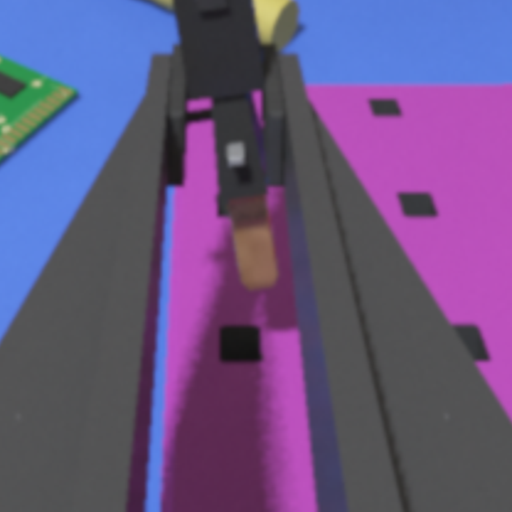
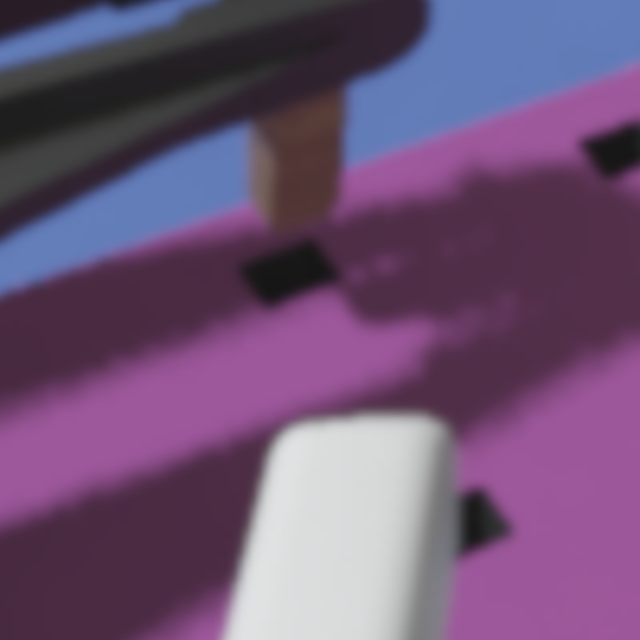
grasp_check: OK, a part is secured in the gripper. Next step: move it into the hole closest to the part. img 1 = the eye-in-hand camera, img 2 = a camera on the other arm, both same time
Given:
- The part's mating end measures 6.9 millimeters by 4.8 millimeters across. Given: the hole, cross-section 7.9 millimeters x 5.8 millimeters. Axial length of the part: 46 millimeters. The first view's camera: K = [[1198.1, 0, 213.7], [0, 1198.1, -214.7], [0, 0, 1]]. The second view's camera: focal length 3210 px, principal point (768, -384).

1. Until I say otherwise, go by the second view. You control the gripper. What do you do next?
Tilt the part's back end 3 degrees right and 9 degrees toward the camera, pivoting on its tip. Move the part 3.2 mm away from the camera. Then push it straight in.
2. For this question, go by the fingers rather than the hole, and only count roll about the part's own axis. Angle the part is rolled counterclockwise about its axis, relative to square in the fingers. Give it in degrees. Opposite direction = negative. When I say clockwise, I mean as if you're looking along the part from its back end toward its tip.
0
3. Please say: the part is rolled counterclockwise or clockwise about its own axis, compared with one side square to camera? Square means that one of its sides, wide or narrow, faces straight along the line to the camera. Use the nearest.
counterclockwise
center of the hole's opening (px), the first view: (240, 343)
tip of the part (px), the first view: (260, 277)
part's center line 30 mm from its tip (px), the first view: (224, 60)
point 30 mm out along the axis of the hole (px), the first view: (241, 135)
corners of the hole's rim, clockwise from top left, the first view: (218, 325), (260, 325), (263, 363), (219, 363)
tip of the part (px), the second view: (292, 214)
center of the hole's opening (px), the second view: (289, 273)
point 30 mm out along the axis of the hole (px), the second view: (320, 28)
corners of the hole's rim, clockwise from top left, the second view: (233, 265), (314, 235), (344, 281), (264, 311)
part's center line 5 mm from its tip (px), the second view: (295, 167)
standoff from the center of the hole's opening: 11.1 mm
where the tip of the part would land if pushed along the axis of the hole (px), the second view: (281, 301)
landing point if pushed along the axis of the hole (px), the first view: (259, 353)
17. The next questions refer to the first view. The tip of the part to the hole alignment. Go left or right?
left
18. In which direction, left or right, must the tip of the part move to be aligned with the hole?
left
